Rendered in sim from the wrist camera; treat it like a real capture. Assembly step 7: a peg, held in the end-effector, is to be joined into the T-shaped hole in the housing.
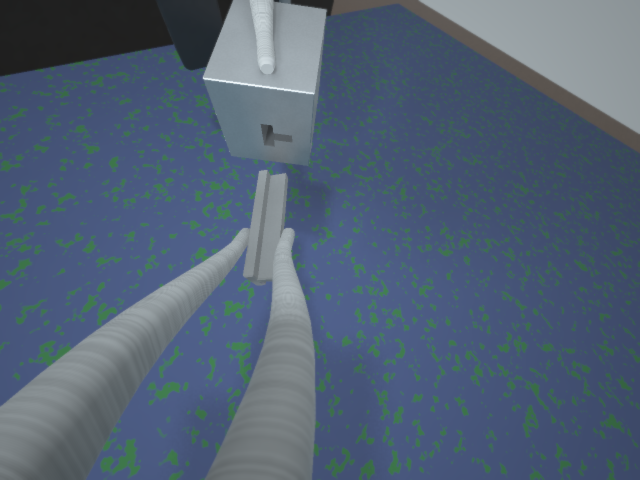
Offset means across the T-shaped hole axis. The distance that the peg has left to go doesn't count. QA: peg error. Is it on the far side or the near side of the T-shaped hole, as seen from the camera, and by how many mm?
Far side, 26 mm
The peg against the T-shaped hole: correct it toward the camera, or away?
toward the camera
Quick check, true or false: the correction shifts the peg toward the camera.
True
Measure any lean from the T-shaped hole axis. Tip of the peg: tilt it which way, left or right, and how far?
3° to the right
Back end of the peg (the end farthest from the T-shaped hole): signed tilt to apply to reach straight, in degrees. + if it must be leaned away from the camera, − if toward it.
7°
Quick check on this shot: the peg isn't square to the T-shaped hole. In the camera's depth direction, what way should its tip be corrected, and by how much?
Toward the camera, 7°
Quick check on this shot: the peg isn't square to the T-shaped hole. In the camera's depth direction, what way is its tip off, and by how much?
Away from the camera, 7°
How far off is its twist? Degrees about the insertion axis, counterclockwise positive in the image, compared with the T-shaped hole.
+18
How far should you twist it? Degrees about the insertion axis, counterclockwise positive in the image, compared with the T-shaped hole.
-18
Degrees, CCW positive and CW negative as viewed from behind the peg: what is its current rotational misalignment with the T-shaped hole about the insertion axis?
18°
